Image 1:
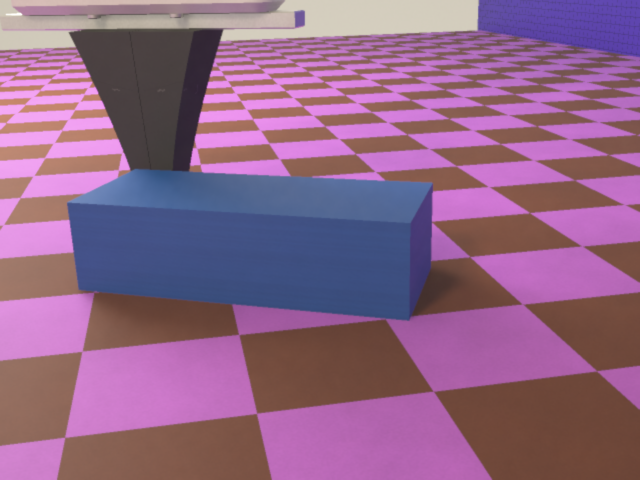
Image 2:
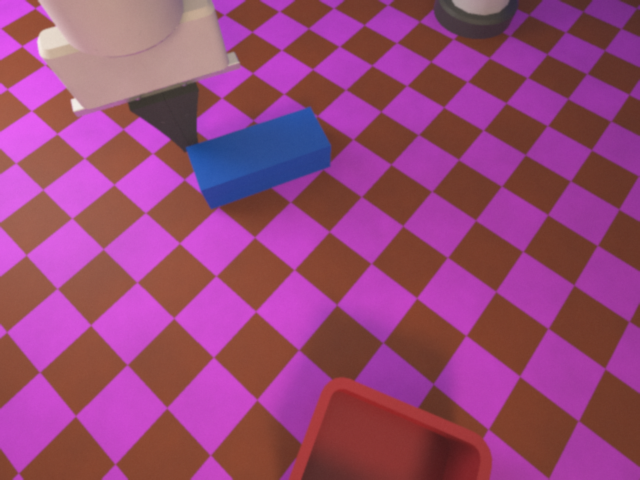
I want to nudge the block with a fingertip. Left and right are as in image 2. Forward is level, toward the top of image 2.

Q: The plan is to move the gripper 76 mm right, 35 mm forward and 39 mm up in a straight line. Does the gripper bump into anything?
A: No
